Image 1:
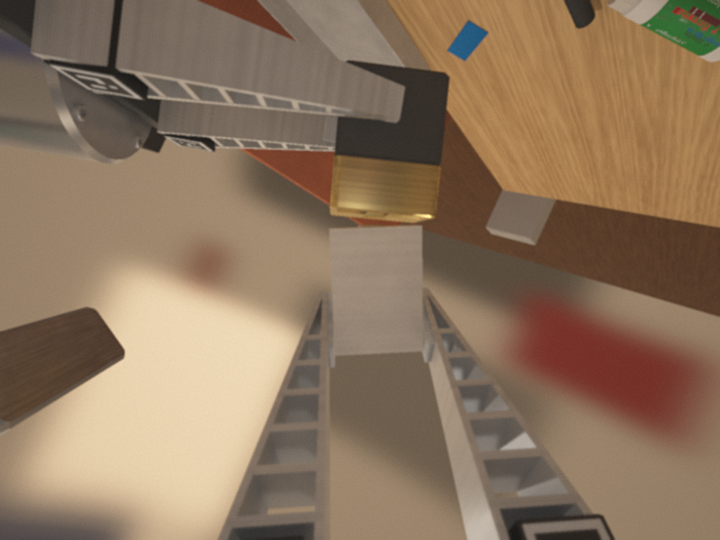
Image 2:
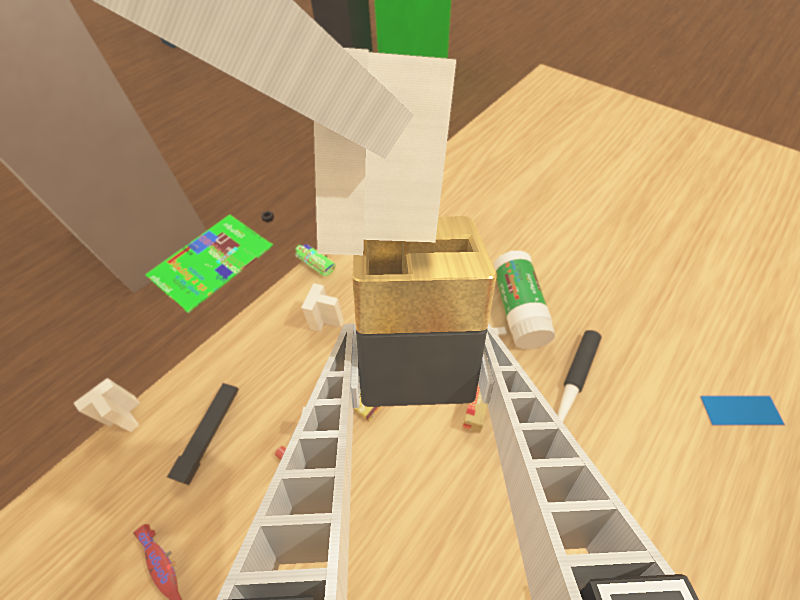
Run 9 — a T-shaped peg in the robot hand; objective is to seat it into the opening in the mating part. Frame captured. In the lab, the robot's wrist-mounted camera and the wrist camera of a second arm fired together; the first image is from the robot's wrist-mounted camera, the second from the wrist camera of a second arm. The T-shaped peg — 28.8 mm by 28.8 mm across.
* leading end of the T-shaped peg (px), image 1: [371, 226]
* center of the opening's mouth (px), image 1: [377, 216]
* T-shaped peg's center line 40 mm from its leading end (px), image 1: [374, 337]
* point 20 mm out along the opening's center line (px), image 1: [372, 269]
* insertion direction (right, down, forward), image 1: [0.09, -0.99, -0.07]
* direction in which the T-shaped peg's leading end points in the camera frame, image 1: [-0.03, -0.99, -0.15]
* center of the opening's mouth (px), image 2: [419, 243]
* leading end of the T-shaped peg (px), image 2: [378, 234]
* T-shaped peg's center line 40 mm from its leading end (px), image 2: [386, 58]
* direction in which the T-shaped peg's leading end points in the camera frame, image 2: [-0.07, 0.88, 0.47]
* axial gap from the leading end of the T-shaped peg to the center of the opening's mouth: 4.4 mm
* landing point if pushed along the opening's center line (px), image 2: [379, 249]
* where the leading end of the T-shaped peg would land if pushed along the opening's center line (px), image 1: [373, 213]

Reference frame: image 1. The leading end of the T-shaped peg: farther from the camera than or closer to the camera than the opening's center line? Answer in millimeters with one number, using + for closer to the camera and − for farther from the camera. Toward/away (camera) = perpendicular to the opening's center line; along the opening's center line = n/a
+11.3

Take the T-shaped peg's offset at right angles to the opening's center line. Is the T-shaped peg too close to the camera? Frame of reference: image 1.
Yes.

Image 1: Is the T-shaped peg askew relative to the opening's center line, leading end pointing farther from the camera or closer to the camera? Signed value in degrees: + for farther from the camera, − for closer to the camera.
-5

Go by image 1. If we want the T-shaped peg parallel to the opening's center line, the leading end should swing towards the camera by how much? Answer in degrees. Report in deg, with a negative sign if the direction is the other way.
-5

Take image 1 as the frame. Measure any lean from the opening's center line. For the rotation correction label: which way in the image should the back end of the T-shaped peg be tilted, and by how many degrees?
Left, 7°

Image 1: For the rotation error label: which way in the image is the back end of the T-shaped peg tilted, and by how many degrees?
Right, 7°
